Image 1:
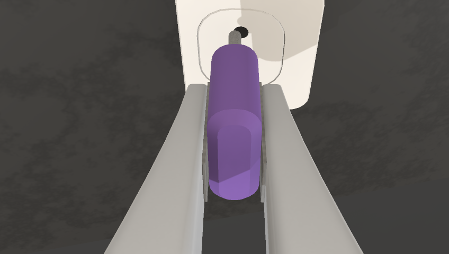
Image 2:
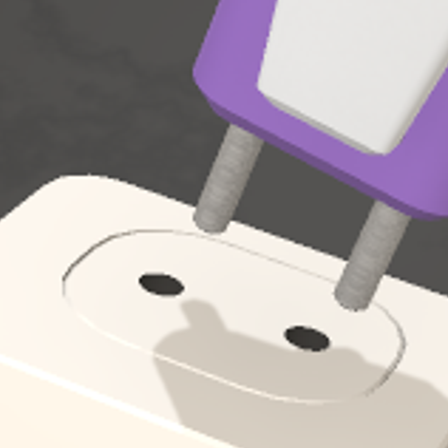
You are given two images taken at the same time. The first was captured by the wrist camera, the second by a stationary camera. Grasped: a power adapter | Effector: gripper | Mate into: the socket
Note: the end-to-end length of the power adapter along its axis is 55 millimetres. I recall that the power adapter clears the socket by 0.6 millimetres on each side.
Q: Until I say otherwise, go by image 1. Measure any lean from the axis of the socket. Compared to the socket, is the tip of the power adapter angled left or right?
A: Left.
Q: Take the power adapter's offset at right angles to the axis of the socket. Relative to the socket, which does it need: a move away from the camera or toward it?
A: away
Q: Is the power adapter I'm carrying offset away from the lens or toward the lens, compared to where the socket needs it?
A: It's offset toward the lens.
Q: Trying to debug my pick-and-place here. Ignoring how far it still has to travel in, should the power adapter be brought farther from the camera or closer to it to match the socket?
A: Farther
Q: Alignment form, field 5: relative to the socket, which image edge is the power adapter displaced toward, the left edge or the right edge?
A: Left edge
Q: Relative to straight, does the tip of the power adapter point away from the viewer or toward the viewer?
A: away
